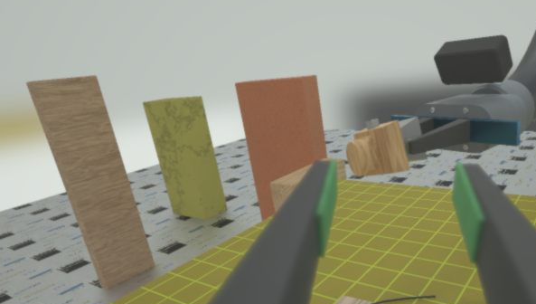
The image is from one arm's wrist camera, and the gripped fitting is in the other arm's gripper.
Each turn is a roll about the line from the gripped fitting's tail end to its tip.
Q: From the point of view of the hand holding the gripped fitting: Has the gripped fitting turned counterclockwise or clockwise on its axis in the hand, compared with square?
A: Clockwise
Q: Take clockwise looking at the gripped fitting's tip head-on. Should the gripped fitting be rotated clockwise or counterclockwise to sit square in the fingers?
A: Clockwise
